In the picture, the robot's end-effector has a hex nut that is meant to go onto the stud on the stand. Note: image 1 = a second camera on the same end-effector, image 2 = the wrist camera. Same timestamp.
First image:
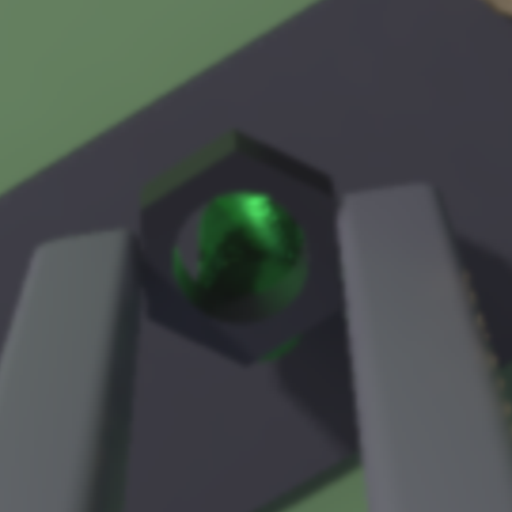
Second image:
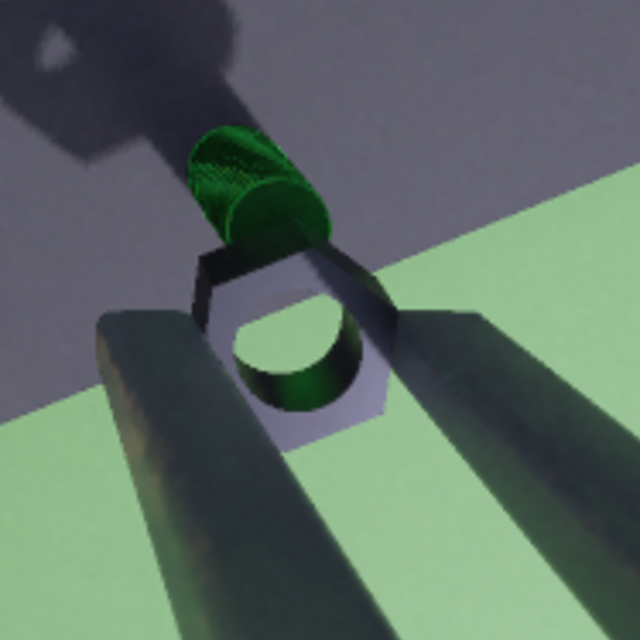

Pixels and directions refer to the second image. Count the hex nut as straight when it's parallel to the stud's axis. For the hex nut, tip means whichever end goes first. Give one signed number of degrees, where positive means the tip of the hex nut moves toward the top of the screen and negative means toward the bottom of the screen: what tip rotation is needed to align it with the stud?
-4
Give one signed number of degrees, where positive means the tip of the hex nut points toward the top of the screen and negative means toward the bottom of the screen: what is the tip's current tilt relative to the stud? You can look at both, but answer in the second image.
4
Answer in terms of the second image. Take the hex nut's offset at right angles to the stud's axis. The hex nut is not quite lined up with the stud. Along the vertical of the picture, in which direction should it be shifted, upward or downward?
Upward
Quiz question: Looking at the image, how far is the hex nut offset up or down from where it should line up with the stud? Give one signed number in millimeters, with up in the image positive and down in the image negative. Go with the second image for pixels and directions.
-6.0 mm
